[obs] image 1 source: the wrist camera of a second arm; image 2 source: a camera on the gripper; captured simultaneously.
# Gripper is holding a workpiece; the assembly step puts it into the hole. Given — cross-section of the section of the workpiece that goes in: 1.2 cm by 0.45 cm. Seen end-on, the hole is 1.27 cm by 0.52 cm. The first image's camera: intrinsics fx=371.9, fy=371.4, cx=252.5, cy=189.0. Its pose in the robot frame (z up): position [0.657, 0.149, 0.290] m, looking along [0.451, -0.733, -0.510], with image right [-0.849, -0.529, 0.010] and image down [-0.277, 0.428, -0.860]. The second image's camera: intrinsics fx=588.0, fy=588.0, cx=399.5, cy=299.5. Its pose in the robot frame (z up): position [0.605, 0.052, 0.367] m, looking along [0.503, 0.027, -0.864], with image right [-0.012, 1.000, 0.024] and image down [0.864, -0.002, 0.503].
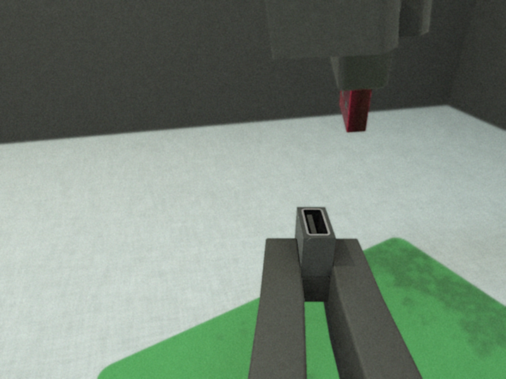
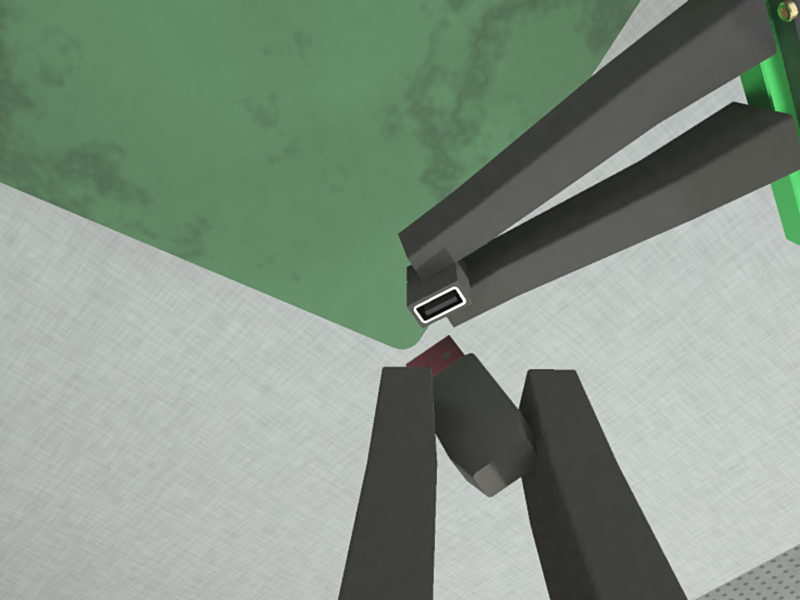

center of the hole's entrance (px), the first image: (315, 221)
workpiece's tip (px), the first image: (352, 117)
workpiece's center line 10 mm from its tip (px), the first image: (355, 80)
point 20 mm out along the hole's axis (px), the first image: (321, 155)
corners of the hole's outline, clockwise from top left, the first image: (303, 209), (320, 209), (328, 234), (309, 234)
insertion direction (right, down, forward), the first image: [0.00, 0.88, 0.47]
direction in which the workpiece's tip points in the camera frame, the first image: [0.10, 0.69, 0.72]
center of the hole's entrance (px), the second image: (439, 305)
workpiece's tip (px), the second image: (431, 355)
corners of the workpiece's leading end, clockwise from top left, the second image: (404, 363), (448, 333), (457, 346), (413, 376)
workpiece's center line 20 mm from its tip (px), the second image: (466, 408)
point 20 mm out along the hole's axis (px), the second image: (443, 348)
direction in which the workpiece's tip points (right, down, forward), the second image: [-0.31, -0.44, 0.84]
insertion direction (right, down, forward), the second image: [0.01, -0.53, 0.85]
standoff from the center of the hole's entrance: 30.0 mm
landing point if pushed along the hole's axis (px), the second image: (427, 287)
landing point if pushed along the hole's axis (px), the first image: (338, 221)
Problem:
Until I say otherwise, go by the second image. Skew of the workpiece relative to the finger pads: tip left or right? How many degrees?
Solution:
left, 17.4°
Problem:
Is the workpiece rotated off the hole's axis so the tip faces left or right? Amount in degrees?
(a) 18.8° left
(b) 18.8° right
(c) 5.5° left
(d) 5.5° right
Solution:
a
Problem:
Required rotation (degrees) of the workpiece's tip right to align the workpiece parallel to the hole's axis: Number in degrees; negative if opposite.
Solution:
+18.8
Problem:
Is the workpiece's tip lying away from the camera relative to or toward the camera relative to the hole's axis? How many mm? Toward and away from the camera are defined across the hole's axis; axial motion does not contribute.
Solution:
toward, 5.9 mm
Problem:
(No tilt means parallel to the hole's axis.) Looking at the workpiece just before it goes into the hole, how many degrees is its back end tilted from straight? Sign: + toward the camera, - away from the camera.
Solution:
+2.5°
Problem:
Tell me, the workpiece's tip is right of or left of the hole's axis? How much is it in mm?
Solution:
left, 2.9 mm
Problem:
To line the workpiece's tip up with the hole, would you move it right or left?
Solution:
right
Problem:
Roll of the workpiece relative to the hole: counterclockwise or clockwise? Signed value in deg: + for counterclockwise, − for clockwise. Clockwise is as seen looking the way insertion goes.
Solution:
-2.5
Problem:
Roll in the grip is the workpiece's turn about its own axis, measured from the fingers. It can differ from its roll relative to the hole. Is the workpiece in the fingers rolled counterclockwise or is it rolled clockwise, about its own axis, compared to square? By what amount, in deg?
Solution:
counterclockwise, 31.3°
